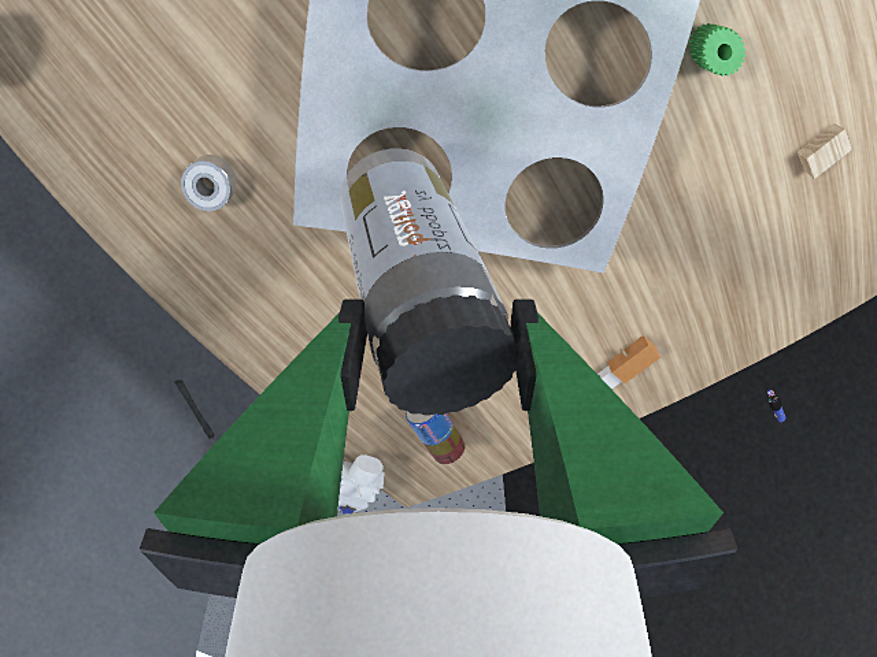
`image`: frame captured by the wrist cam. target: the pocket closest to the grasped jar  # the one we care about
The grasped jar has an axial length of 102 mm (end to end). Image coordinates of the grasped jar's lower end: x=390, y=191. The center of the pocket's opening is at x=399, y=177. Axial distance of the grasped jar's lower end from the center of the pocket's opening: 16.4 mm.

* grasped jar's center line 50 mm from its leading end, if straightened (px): x=378, y=247
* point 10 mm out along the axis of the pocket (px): x=397, y=185
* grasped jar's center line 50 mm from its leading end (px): x=414, y=262
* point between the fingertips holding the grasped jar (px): x=438, y=316
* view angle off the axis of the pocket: 22°
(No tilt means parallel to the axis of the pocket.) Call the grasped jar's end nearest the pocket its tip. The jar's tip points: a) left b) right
a
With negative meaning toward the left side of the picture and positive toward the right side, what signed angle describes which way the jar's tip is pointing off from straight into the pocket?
-16°
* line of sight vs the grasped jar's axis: 33°
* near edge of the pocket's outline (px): x=409, y=128
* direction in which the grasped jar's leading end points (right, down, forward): [-0.25, -0.72, 0.64]
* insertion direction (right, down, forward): [0.00, -0.63, 0.78]
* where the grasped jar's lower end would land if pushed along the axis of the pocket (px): x=393, y=177
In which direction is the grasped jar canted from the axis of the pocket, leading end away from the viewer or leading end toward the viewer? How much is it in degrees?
toward, 6°
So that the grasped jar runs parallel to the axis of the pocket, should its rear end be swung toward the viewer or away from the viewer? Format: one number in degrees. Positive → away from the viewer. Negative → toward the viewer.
-6
